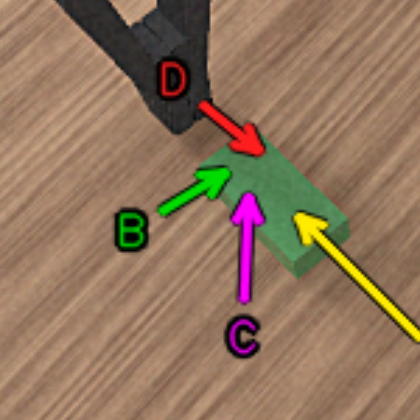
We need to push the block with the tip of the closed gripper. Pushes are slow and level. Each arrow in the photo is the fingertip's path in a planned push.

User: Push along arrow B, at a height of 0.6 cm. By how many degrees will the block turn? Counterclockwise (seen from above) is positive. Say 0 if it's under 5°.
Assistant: -27
